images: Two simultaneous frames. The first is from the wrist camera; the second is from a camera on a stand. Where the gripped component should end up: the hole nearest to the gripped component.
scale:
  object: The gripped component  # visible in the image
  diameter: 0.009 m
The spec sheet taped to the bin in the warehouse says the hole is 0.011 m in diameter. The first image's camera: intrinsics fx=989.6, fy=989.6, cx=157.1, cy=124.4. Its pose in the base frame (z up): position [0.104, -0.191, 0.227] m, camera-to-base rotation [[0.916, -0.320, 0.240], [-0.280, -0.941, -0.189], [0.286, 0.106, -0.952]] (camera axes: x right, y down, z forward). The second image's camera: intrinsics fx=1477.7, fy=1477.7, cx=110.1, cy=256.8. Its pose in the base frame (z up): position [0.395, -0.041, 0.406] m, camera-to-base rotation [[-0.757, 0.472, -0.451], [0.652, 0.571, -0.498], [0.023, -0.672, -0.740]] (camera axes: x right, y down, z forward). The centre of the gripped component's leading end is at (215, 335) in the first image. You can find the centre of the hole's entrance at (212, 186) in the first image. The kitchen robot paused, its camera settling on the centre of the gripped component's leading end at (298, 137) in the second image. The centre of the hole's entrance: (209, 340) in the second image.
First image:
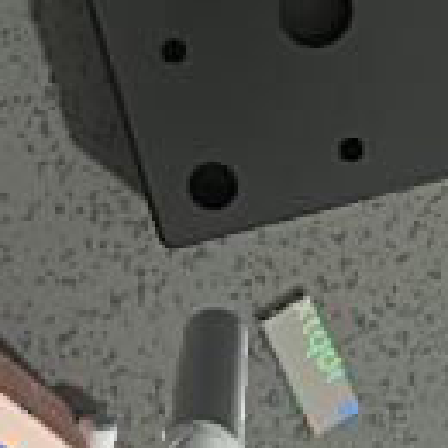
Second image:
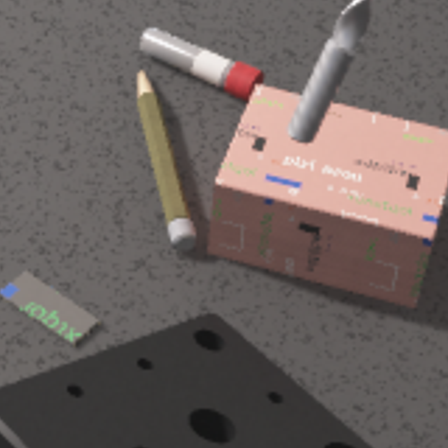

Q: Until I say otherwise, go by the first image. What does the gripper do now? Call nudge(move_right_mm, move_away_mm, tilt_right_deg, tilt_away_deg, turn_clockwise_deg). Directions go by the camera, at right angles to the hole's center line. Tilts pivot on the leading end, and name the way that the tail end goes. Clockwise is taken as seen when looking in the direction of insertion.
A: nudge(0.1, 1.6, 4, 0, 0)
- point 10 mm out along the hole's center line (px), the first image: (213, 199)
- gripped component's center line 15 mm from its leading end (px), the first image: (208, 387)
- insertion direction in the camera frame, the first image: [0.05, -0.21, 0.98]
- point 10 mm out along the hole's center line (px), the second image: (219, 316)
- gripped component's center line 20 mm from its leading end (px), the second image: (326, 80)
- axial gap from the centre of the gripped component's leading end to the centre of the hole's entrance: 81.3 mm
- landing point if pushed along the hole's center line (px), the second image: (212, 343)
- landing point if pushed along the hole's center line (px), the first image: (212, 179)
